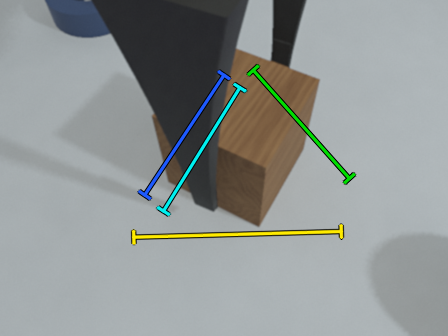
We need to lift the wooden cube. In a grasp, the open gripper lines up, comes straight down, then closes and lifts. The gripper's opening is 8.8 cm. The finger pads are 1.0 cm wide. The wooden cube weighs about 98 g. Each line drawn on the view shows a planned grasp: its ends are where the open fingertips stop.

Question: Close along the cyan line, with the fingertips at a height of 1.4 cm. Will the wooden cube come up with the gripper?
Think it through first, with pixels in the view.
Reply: Open fingertips: (163, 211) and (239, 87)
Way in: clear.
The fingers overlap it by 4.0 cm from their tips.
Width at the pads: 5.4 cm
Once gripped, the pads press on it head-on.
Weight: about 98 g
Center of mass: (237, 134), 1.7 cm horizontally from the middle of where it's gripped
The pads can hold that.
Answer: Yes
